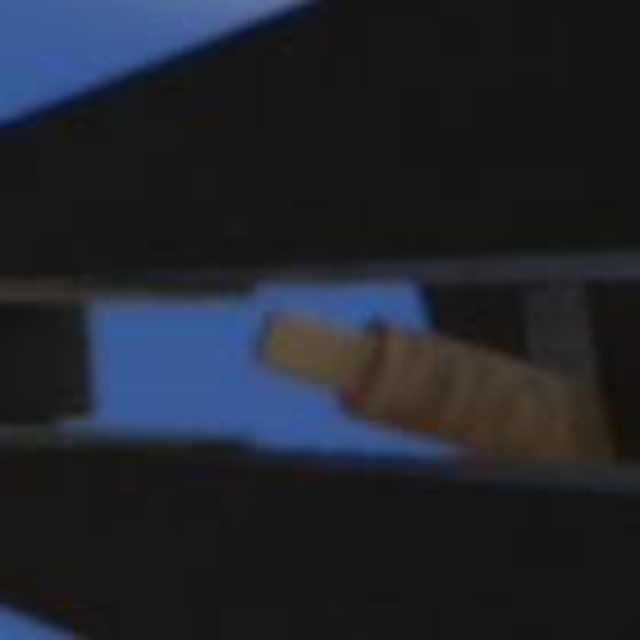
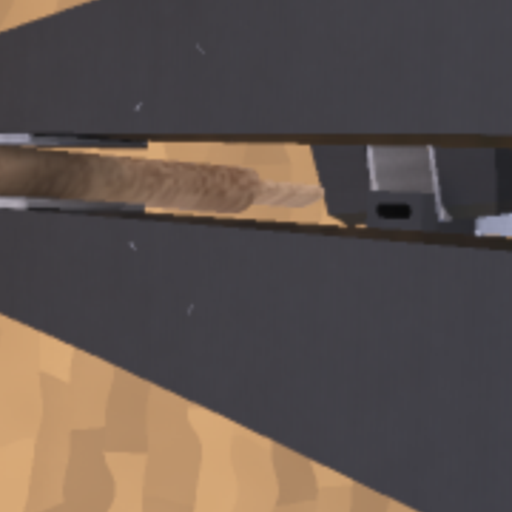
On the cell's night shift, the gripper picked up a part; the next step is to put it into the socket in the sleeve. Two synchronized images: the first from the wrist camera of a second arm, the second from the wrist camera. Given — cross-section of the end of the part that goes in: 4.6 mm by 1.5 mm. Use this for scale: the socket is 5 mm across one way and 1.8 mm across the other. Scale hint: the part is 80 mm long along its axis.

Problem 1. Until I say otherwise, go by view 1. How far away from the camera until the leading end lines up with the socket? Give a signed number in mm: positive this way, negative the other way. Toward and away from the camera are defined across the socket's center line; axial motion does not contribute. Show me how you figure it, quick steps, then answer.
View 1: leading end at (262, 334), socket at (72, 362)
View 2: leading end at (313, 197), socket at (393, 211)
Let g be the gap along the axis, d the offset away from view 1's camera, and s the offset downward in view 1
s ≈ -1.9 mm
In view 1 it looks 13.3 mm out along the axis: 0.82 g - 0.57 d = 13.3
In view 2 it looks -1.1 mm across the axis (down is positive): 1.0 d + 0.1 s = -1.1
Solving: g = 15.6 mm, d = -0.9 mm
Answer: +0.9
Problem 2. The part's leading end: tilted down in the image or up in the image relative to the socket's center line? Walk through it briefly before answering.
Leading end at (262, 334)
30 mm back along its center line: (577, 435)
If it were straight, that would be at (569, 335)
The difference has a component of 98.8 px down in the image
At about 13.14 px/mm, that's 98.8 / 13.14 = 7.5 mm
Its back end leans asin(7.5 / 30) = 14° that way, so its leading end points up in the image
Answer: Up
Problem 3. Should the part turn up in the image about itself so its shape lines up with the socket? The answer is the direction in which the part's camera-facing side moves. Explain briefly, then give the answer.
Across its leading end, its midline runs from (253, 360) to (271, 308)
Matched to the socket, that would run from (259, 360) to (266, 308)
So it's rolled about 20° down in the image
Answer: Yes
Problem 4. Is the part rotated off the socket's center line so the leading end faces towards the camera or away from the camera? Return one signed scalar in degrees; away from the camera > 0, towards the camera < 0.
+3
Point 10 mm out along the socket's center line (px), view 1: (191, 362)
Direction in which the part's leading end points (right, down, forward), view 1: [-0.87, -0.25, -0.42]
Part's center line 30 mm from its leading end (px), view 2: (59, 175)
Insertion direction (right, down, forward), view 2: [0.85, 0.05, 0.53]
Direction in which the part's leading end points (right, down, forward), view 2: [0.95, 0.08, 0.30]
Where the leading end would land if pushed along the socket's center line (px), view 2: (407, 201)
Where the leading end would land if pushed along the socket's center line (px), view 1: (80, 333)
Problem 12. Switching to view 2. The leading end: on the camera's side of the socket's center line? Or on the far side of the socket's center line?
Camera's side
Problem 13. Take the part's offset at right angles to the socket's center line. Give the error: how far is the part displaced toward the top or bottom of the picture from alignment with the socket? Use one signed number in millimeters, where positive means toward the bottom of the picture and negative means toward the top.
-1.1 mm
